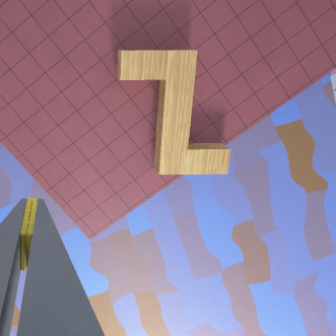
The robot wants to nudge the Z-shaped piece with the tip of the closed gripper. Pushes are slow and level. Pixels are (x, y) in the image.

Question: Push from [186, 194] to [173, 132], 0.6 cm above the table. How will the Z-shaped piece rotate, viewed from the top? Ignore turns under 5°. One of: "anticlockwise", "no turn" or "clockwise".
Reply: no turn
